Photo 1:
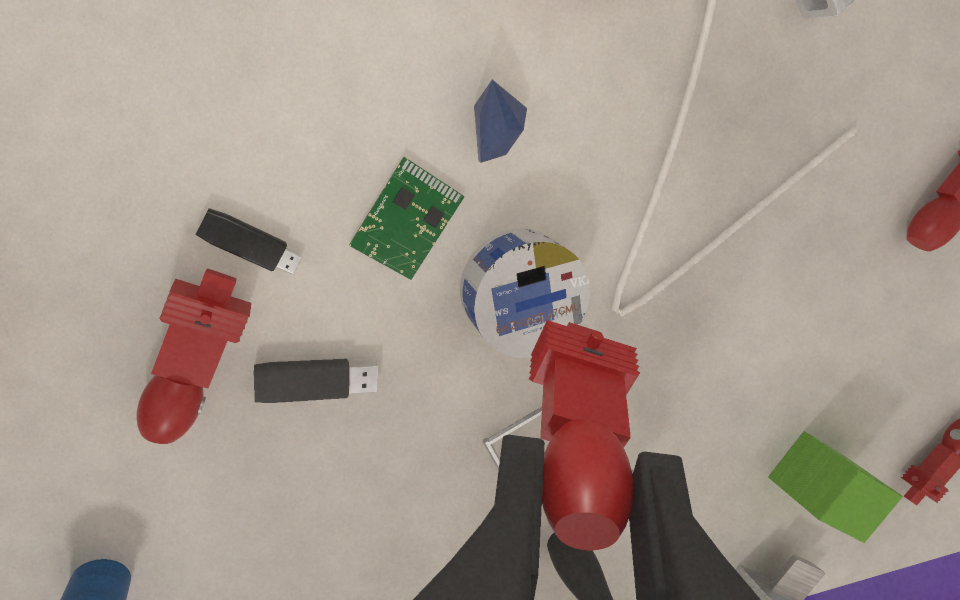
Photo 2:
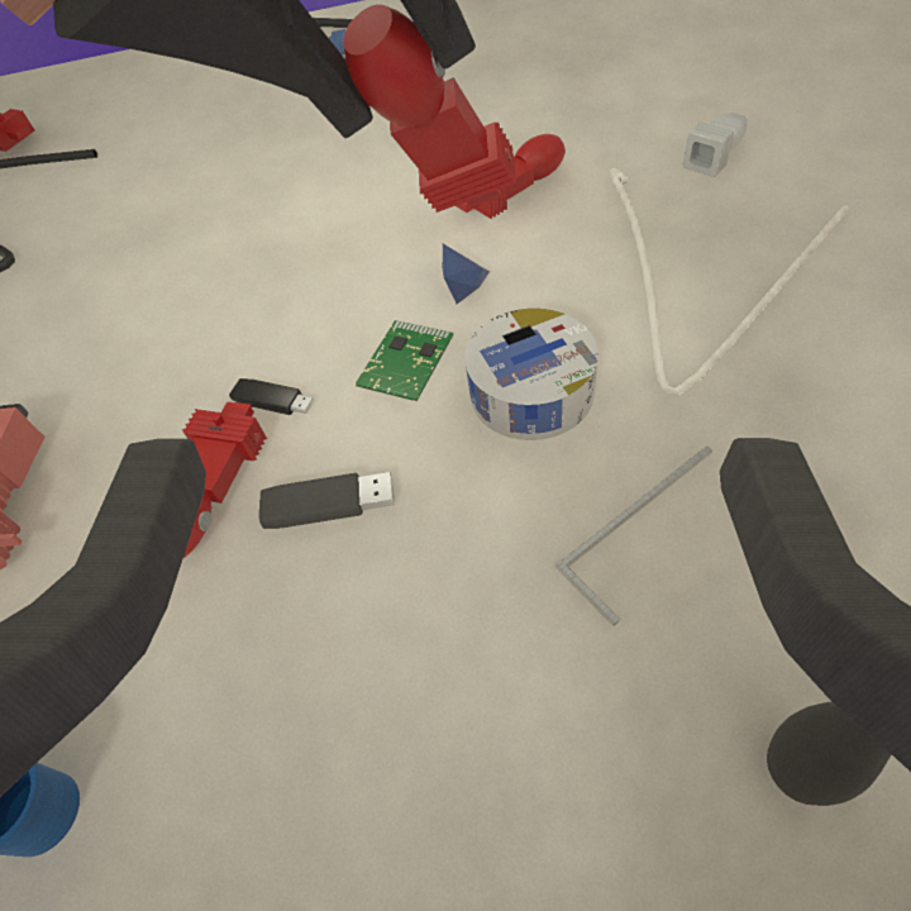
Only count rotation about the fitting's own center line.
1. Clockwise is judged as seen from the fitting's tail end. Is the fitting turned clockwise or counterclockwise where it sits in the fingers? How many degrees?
clockwise, 14°
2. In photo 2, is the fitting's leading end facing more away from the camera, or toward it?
away
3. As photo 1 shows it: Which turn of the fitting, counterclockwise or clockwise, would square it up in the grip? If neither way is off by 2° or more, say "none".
counterclockwise
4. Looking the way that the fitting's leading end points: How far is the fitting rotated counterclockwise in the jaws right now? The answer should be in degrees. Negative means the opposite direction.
-14
